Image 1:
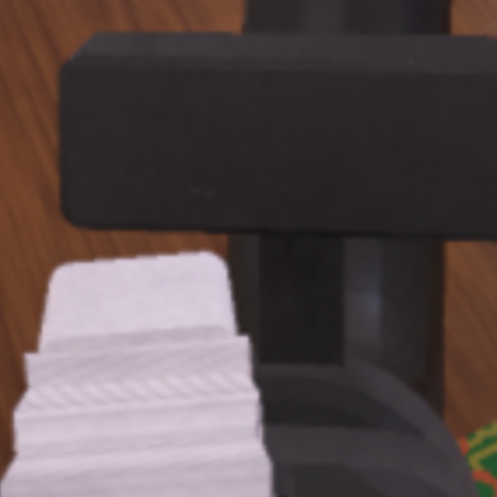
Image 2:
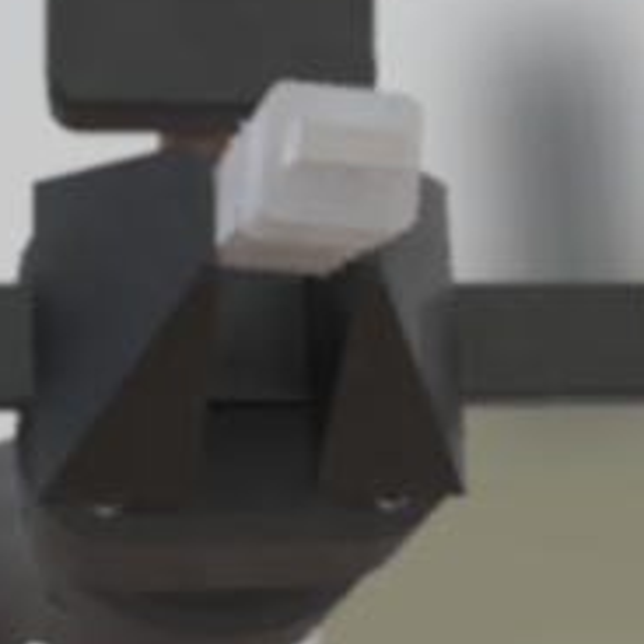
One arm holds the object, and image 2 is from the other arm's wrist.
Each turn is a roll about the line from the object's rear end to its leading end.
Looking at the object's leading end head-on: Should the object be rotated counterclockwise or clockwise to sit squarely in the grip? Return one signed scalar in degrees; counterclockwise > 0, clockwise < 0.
5
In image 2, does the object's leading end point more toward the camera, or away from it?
toward
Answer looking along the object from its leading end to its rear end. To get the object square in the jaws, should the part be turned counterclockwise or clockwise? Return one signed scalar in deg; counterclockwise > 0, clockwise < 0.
5
